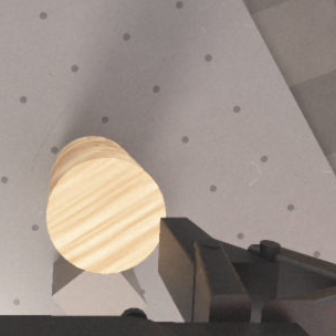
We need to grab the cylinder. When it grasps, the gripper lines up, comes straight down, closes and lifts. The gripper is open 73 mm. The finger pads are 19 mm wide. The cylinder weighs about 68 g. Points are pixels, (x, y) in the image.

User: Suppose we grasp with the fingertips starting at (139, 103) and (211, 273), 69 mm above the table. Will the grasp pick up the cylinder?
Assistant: No
